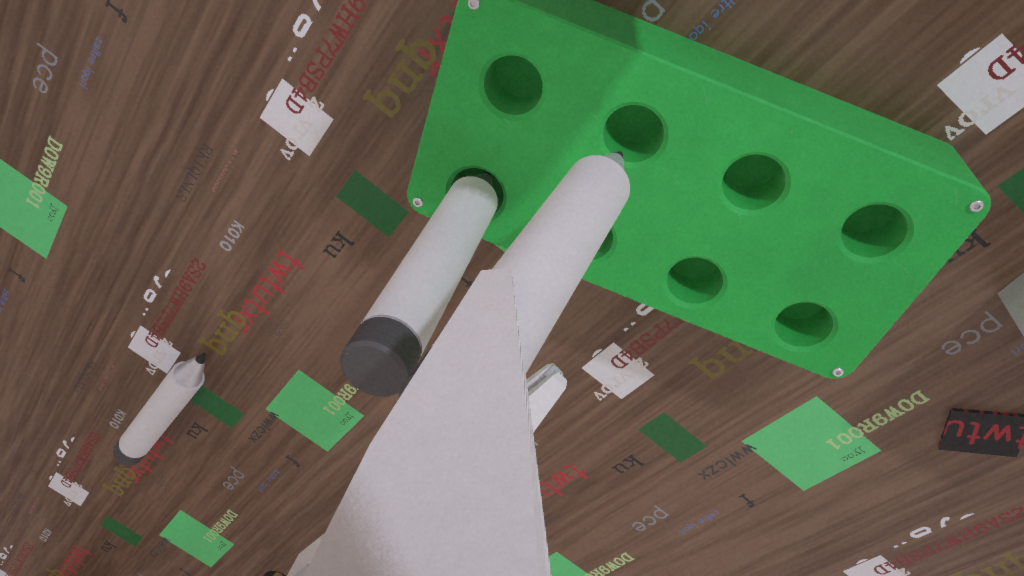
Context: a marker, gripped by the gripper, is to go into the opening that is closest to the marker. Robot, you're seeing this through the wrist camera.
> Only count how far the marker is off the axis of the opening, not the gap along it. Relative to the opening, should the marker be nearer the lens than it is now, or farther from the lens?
Farther

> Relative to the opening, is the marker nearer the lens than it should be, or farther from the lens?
Nearer

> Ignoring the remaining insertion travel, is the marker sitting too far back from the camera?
No.

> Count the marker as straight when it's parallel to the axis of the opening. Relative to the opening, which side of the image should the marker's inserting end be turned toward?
Left

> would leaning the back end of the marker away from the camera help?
no

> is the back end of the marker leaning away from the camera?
yes

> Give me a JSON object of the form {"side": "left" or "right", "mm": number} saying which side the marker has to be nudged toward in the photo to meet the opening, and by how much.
{"side": "right", "mm": 2.8}
